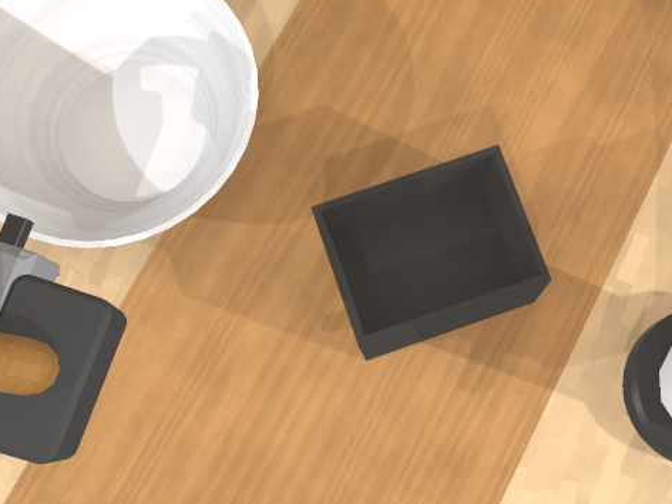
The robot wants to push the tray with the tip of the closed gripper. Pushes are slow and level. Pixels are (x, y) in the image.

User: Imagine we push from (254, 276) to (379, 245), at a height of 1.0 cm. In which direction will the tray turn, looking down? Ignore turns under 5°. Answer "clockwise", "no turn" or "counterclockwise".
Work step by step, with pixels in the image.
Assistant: In the image, it goes mostly right.
The center of mass is at (429, 260). Projected to the push's height, it's at (429, 266).
The push's line passes above the center of mass.
Pushing right, above the center of mass, turns it clockwise.
Answer: clockwise
